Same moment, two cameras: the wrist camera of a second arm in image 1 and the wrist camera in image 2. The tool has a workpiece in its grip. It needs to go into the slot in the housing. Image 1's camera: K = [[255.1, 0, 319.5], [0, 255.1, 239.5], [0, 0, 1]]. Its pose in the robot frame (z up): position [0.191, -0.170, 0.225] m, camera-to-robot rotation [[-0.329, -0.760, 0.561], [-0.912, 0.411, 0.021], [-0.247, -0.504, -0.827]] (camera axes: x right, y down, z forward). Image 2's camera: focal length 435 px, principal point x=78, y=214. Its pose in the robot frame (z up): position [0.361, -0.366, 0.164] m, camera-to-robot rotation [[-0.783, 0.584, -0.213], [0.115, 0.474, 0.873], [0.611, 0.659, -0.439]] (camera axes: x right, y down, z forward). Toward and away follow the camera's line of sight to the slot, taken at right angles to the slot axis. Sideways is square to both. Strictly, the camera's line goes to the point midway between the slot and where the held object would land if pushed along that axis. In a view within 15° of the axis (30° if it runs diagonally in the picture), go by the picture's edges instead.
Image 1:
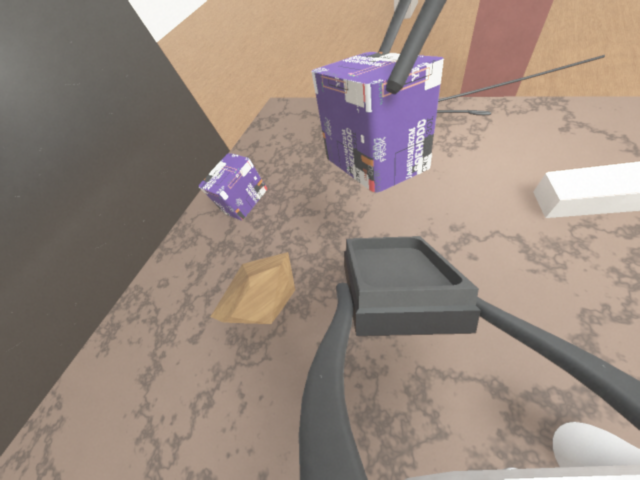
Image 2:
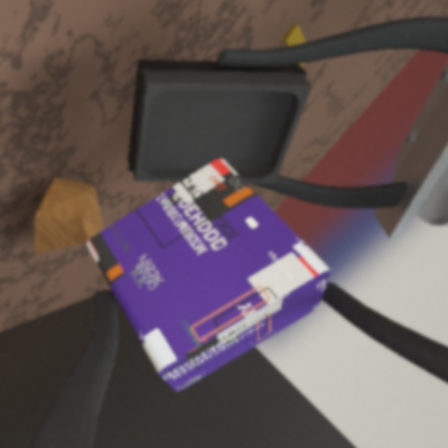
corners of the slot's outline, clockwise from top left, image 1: x=350, y=239, x=418, y=237, x=469, y=284, x=364, y=287
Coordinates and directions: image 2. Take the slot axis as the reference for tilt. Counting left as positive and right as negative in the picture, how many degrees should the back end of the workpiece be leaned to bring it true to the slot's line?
18°
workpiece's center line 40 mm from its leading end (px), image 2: x=226, y=311
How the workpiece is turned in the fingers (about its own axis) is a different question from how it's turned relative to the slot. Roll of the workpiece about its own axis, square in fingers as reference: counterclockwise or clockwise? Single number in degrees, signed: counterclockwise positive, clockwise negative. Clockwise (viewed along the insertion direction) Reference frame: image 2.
19
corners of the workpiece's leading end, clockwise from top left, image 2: x=83, y=241, x=224, y=155, x=230, y=209, x=113, y=281
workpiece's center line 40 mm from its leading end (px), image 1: x=370, y=88
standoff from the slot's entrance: 50 mm
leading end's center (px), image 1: x=373, y=161
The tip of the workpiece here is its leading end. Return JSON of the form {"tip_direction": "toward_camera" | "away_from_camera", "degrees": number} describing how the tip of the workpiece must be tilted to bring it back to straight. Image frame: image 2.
{"tip_direction": "away_from_camera", "degrees": 18}
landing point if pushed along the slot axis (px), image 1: x=371, y=239
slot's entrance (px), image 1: x=396, y=257
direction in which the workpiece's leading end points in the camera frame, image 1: [0.18, 0.71, 0.68]
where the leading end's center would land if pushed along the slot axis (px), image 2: x=147, y=153
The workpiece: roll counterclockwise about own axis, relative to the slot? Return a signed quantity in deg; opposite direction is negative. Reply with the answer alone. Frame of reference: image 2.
25
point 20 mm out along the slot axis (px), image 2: x=227, y=162
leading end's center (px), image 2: x=163, y=224
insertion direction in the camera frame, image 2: [0.00, -0.65, 0.76]
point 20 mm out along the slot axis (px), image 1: x=399, y=222
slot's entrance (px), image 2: x=216, y=137
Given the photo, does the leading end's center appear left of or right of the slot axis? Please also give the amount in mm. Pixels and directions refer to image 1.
left, 16 mm
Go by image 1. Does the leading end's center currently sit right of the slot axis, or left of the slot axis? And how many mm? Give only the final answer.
left, 16 mm
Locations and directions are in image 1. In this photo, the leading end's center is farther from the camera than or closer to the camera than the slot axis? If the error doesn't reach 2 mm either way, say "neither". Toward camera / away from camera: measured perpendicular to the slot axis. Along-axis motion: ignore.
farther
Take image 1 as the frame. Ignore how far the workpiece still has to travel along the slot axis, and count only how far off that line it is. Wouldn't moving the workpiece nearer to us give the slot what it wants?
Yes
